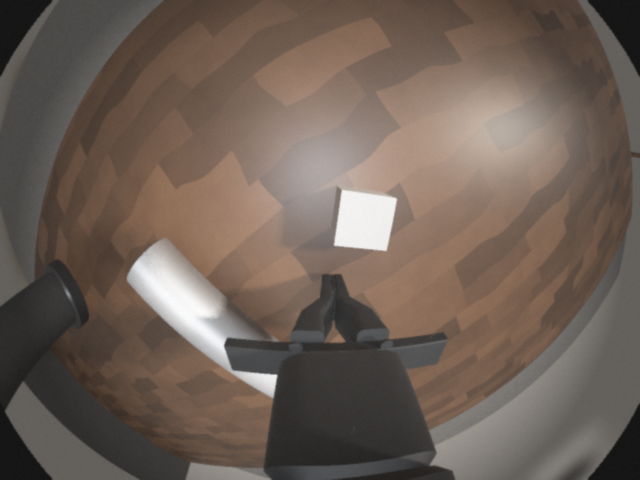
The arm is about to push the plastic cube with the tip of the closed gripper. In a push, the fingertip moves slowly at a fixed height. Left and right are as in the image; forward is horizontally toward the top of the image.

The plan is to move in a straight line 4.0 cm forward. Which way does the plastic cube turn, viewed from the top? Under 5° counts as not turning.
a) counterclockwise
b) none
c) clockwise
c
